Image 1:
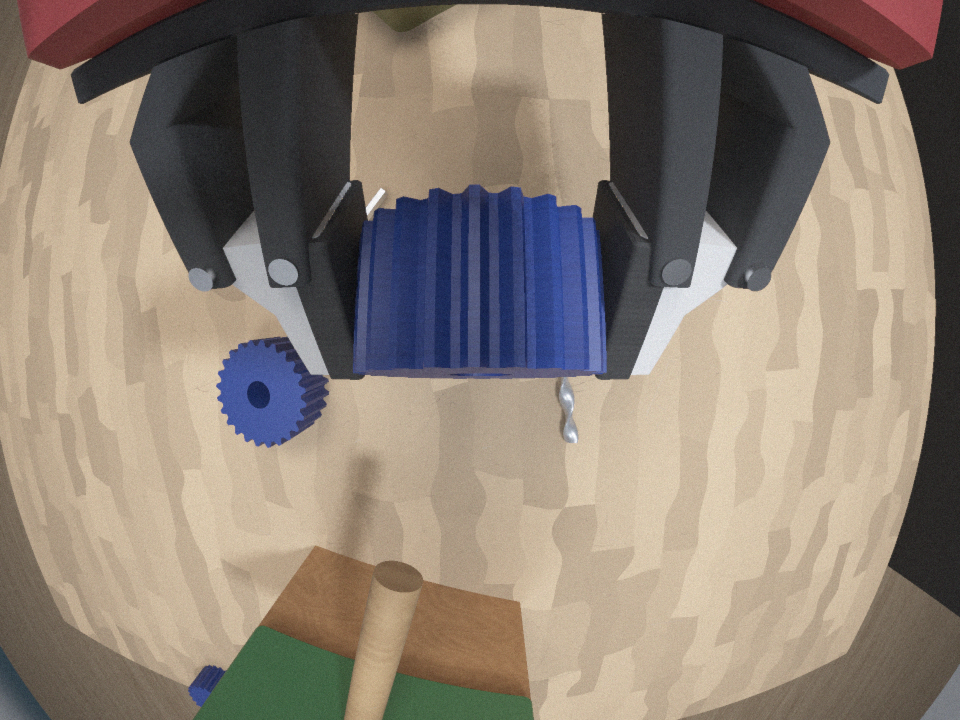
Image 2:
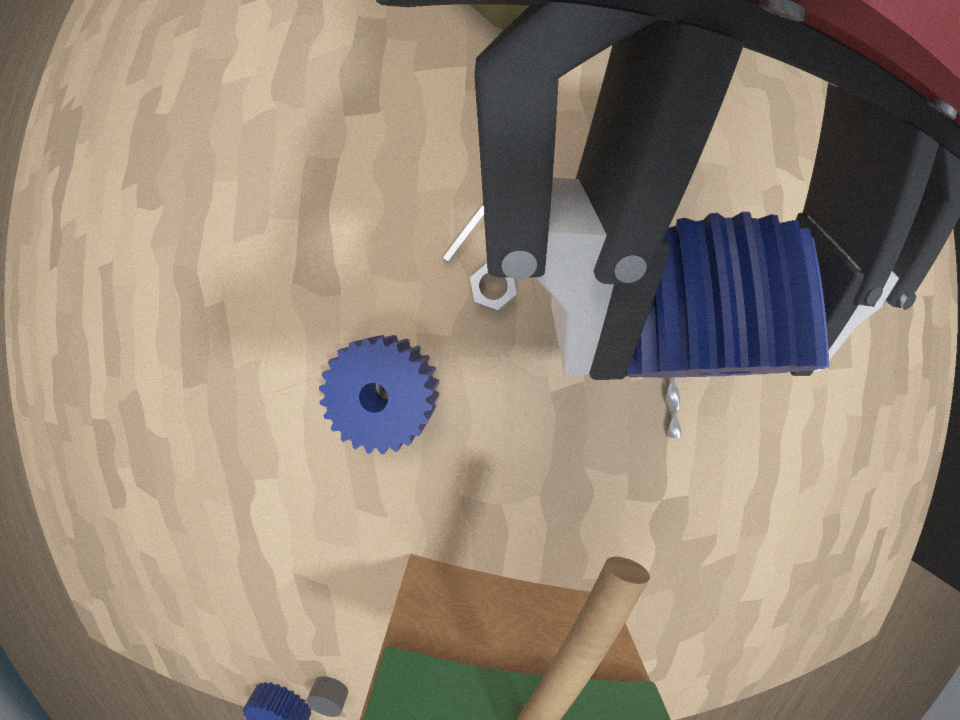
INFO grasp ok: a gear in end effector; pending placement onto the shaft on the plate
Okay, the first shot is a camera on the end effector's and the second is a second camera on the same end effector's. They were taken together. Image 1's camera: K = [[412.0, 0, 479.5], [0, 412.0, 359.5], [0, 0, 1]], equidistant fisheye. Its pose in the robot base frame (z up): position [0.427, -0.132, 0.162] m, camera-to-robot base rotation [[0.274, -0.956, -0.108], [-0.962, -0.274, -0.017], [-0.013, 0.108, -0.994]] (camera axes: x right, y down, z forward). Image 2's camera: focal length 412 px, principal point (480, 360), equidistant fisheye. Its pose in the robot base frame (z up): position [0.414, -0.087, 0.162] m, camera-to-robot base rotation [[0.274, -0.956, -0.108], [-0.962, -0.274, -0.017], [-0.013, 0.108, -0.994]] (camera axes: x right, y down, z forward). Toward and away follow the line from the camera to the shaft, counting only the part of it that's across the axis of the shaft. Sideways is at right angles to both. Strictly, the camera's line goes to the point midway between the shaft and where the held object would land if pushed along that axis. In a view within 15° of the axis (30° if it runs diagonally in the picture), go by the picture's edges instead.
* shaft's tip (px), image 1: (398, 576)
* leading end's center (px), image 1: (479, 374)
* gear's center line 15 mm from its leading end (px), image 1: (479, 288)
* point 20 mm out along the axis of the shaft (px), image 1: (420, 493)
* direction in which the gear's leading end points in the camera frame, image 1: [0.00, 1.00, -0.08]
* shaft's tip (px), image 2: (627, 569)
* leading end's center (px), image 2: (724, 373)
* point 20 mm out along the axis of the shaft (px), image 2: (666, 485)
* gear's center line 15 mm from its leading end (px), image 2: (720, 296)
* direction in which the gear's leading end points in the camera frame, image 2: [0.00, 1.00, -0.08]
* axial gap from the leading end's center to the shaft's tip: 44.1 mm
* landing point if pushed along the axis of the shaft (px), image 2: (645, 571)
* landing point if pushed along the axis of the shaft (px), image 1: (419, 581)

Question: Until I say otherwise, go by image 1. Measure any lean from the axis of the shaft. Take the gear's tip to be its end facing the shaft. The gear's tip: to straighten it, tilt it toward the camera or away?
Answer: Away, by 11°.

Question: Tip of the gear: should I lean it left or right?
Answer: Left.

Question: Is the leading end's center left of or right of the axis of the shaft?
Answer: right

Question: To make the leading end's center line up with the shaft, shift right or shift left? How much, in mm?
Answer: 4.4 mm left

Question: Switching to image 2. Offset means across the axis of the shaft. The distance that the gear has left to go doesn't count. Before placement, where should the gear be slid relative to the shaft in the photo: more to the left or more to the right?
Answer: It should be slid more to the left.
